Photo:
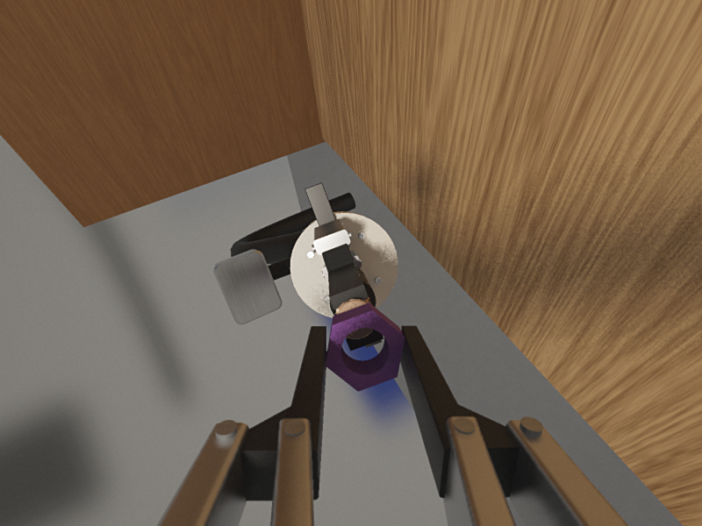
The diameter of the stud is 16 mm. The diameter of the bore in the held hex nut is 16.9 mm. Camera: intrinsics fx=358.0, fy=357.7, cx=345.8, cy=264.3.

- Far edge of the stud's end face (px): (359, 338)
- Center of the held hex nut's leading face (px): (362, 339)
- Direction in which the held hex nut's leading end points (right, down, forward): [-0.02, -0.10, 0.99]
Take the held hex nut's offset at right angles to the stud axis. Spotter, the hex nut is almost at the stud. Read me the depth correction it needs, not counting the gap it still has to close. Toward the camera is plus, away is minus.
+8 mm
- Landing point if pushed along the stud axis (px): (362, 339)
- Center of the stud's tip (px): (356, 320)
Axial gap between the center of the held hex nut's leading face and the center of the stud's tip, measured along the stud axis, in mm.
Hard to tell from nearly end-on: about 0 to 2 mm. A side view would settle it.
